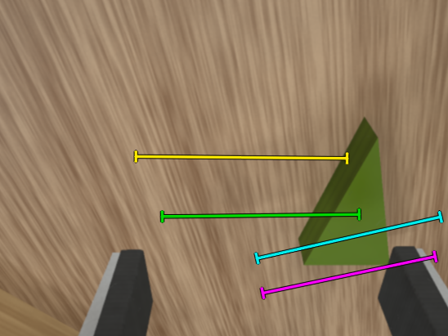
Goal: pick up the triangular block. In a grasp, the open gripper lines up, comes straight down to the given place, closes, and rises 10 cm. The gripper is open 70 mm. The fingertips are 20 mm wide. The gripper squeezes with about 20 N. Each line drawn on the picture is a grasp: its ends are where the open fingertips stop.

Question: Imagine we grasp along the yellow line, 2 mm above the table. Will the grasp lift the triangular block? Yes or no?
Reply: No
